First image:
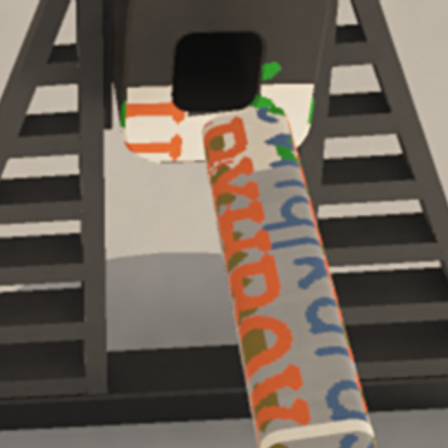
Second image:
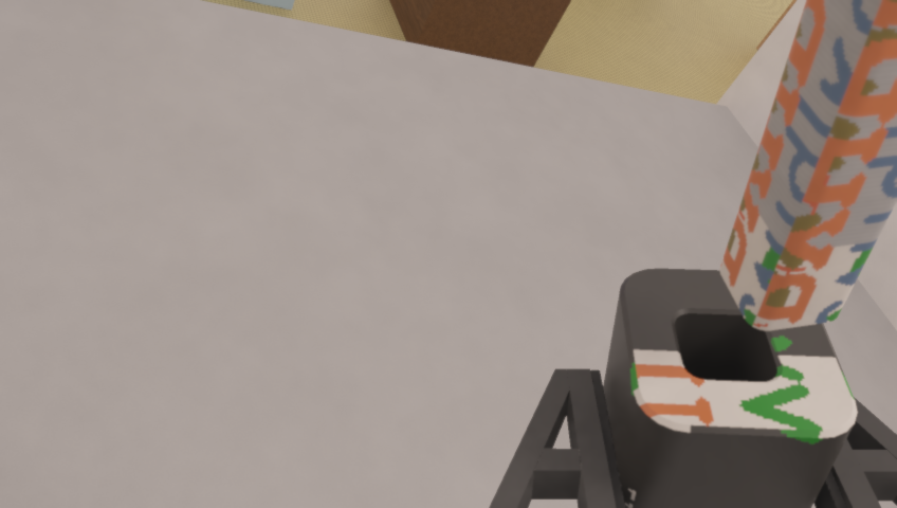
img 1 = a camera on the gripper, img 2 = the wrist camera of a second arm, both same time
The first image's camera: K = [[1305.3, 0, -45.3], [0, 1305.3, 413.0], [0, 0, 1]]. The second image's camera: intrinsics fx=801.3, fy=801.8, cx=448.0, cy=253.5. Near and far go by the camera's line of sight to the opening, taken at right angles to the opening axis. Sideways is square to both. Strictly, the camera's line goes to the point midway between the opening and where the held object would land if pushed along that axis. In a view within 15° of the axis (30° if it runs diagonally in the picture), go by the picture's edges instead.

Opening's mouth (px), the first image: (216, 74)
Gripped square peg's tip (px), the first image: (246, 146)
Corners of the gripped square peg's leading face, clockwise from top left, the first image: (199, 120), (286, 103), (292, 171), (208, 187)
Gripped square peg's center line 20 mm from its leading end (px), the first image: (273, 267)
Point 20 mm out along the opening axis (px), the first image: (243, 166)
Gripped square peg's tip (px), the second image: (777, 289)
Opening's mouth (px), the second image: (725, 343)
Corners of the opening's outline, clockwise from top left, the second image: (672, 309), (761, 313), (783, 380), (686, 376)
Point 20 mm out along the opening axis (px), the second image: (771, 193)
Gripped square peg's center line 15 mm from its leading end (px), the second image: (827, 168)
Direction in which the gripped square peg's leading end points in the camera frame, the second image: [0.02, 0.69, 0.72]
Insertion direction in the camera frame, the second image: [0.01, 0.76, 0.65]
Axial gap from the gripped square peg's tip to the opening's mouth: 11 mm
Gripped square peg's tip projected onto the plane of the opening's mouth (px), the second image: (751, 365)
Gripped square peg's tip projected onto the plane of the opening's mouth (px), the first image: (232, 98)
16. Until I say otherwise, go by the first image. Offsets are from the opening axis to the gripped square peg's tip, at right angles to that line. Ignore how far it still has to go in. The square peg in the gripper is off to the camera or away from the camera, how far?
Away from the camera, 4 mm.
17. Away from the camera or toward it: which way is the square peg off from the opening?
away
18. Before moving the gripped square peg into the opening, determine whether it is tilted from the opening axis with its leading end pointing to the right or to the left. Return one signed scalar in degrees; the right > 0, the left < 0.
2
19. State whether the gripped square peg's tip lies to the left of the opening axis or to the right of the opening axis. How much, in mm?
1 mm right
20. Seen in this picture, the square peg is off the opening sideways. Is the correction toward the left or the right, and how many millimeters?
Toward the left, 1 mm
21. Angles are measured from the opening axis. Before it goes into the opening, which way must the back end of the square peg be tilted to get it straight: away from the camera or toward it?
The back end must be tilted 5° toward the camera.
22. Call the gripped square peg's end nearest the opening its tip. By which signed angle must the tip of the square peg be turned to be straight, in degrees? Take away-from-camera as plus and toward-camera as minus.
+5°
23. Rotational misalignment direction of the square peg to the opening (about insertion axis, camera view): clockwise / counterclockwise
counterclockwise
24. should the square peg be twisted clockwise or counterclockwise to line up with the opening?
clockwise
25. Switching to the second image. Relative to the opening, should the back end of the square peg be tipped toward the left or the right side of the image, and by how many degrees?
Toward the left side, 2 degrees
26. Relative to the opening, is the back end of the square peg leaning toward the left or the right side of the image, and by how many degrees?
Toward the right side, 2 degrees
